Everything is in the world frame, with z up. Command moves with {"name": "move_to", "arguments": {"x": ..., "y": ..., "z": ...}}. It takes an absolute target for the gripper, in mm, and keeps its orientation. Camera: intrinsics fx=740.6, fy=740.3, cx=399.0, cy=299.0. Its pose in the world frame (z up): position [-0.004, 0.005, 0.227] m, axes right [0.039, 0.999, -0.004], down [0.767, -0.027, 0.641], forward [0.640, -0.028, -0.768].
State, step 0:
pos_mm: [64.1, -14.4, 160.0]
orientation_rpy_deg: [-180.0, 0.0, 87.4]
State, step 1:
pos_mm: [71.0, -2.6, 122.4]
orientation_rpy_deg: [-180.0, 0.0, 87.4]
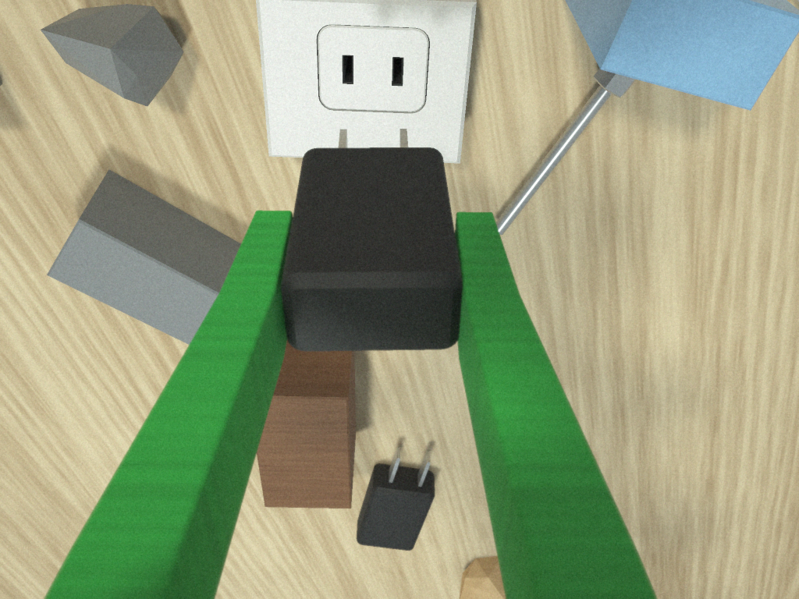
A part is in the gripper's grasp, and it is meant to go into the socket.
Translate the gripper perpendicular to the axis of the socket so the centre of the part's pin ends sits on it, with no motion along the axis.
{"name": "move_to", "arguments": {"x": 71.0, "y": -4.0, "z": 122.4}}

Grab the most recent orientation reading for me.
[-180.0, 0.0, 87.4]

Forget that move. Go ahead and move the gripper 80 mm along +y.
{"name": "move_to", "arguments": {"x": 71.0, "y": 77.4, "z": 122.4}}

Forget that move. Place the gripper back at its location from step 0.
{"name": "move_to", "arguments": {"x": 64.1, "y": -14.4, "z": 160.0}}
